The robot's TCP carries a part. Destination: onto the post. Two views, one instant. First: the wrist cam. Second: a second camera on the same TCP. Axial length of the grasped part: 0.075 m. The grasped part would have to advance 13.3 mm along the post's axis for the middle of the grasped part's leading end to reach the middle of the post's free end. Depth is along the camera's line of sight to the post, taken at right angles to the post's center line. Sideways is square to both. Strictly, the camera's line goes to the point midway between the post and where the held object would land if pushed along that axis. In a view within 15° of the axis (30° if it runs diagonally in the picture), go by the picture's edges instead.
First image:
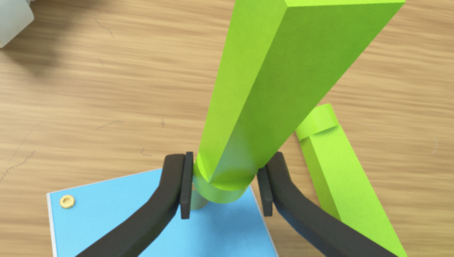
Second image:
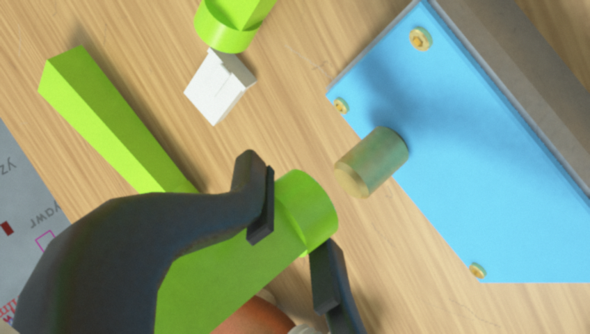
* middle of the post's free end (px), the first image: (196, 172)
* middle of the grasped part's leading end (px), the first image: (220, 176)
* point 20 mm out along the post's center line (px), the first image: (200, 139)
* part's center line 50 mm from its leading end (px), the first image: (275, 70)
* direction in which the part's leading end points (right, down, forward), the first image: [-0.24, 0.53, 0.81]
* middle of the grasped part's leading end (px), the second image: (313, 201)
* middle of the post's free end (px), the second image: (347, 183)
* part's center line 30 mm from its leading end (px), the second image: (202, 280)
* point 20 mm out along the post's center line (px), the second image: (289, 236)
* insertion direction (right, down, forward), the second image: [0.72, -0.61, 0.34]
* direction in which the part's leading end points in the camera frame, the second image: [0.76, -0.50, 0.41]
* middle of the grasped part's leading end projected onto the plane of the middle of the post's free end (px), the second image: (353, 165)
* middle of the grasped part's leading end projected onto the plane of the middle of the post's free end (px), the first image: (215, 196)

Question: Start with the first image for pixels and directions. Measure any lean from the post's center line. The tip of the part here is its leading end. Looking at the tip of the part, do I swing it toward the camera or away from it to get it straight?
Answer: Toward

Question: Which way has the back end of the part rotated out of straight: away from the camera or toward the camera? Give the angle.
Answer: Toward the camera, 2°

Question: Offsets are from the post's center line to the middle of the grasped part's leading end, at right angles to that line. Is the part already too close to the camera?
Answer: Yes

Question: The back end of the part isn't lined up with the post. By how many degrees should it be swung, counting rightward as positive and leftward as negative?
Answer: -7°

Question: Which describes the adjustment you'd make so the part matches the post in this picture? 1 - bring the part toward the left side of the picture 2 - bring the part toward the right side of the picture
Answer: 1

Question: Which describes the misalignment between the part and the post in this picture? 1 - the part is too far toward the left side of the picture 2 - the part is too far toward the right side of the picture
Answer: 2
